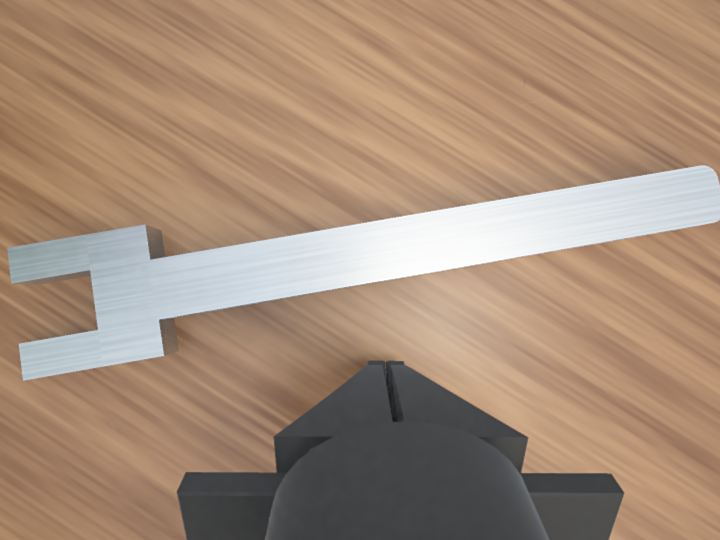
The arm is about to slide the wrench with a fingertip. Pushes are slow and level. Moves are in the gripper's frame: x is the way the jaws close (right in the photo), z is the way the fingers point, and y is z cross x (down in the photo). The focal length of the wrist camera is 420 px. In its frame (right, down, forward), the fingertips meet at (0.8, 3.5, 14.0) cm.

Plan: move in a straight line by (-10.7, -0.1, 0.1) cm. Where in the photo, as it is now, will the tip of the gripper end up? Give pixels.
(61, 368)

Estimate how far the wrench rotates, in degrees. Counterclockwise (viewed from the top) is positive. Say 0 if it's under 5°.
0

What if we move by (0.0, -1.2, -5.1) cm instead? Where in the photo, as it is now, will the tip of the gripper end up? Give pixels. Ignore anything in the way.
(402, 474)
